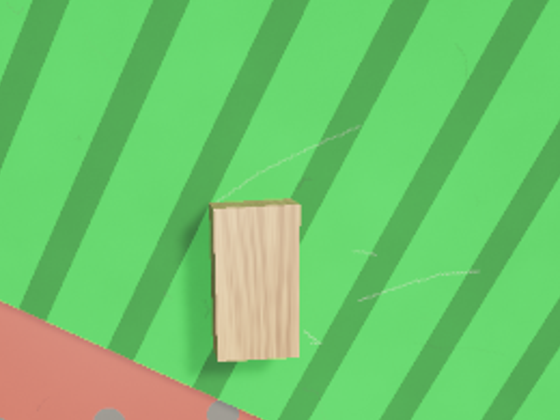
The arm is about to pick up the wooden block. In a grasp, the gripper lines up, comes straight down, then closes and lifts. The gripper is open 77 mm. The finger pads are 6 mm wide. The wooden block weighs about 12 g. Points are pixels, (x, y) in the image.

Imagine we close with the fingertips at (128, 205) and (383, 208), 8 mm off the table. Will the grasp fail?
No.
